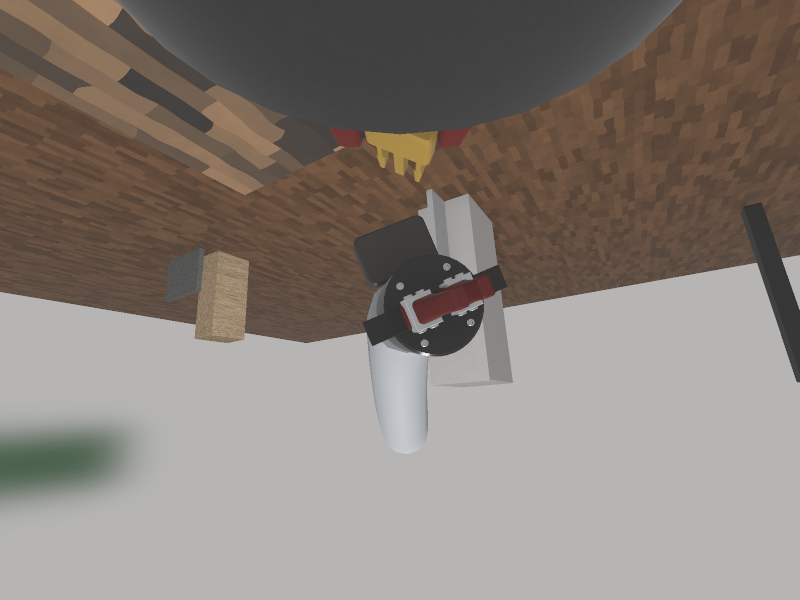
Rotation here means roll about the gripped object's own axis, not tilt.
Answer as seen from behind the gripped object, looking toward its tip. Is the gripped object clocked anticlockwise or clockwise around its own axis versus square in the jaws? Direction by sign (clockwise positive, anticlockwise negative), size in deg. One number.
+22

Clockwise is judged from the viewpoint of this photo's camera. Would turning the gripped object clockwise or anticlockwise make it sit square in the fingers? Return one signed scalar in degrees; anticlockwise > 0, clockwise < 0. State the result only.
+22

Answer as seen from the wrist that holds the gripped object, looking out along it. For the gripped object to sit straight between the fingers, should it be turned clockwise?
No
